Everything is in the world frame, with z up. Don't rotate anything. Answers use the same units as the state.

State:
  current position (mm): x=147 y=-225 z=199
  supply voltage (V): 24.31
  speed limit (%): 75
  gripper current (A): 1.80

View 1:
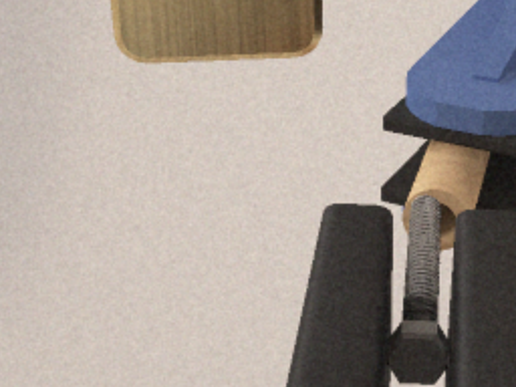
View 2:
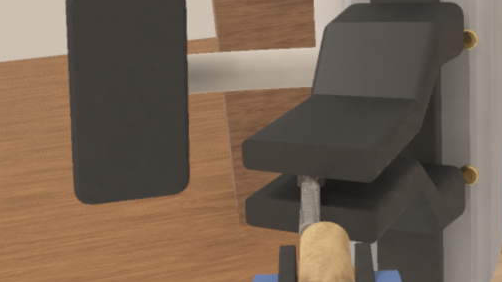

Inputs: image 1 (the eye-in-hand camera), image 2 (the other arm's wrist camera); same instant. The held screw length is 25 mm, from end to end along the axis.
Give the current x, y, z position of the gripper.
x=147 y=-225 z=199
